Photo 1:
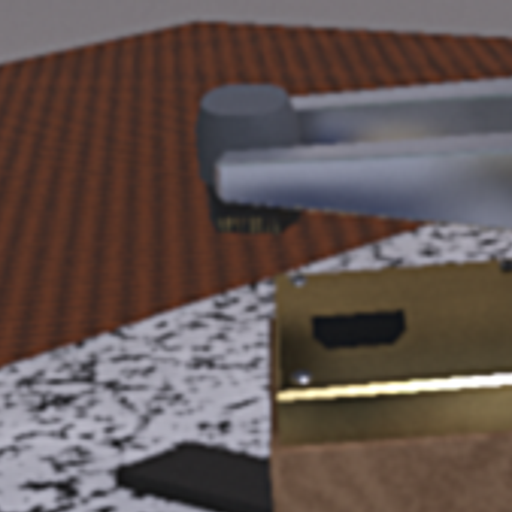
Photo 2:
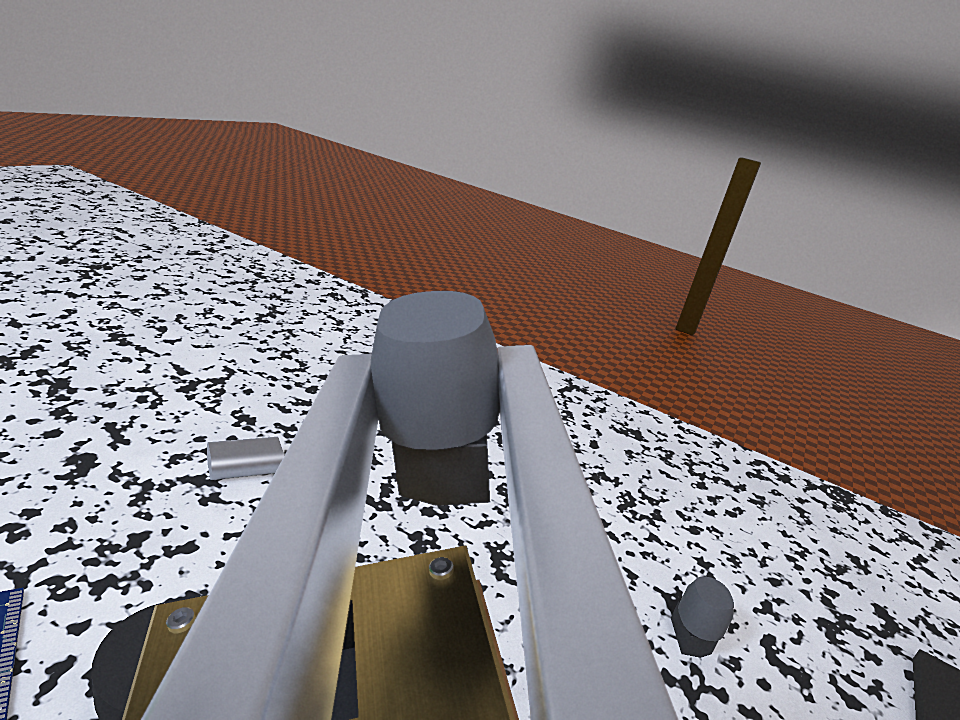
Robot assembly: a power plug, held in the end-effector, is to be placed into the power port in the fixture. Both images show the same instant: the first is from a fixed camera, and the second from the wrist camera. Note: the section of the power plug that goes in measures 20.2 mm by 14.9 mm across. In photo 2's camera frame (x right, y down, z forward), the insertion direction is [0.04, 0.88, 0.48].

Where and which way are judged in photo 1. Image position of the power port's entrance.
(359, 329)
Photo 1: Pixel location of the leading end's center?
(255, 218)
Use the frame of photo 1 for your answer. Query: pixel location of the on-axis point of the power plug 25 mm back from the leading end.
(245, 116)
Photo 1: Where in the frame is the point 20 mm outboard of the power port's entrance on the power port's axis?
(353, 248)
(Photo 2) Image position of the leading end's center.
(444, 466)
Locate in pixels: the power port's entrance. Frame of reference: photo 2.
(303, 664)
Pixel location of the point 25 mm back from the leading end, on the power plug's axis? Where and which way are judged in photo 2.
(433, 338)
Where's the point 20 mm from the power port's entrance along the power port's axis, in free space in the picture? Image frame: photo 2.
(277, 568)
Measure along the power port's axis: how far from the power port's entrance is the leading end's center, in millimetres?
15.5 mm
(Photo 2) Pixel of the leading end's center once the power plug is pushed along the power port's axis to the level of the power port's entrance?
(450, 533)
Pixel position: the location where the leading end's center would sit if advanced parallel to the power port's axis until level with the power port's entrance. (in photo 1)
(260, 279)
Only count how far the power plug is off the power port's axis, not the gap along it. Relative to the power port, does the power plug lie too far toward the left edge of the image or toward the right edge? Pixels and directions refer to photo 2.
It lies too far toward the right edge.
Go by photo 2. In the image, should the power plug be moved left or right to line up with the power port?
Left
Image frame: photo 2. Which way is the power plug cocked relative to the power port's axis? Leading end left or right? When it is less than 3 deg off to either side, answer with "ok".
ok
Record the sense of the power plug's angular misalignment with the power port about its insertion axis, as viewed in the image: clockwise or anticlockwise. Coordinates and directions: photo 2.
clockwise
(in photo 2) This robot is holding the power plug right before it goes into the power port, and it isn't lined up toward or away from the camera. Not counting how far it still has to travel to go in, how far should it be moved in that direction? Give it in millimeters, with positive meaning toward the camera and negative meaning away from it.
+20.1 mm
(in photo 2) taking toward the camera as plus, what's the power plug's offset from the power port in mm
-20.1 mm
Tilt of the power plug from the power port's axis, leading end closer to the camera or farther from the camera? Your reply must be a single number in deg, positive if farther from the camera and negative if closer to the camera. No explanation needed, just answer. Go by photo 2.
0.0
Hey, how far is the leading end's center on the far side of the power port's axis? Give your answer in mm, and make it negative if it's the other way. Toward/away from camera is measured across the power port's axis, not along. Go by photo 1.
26.5
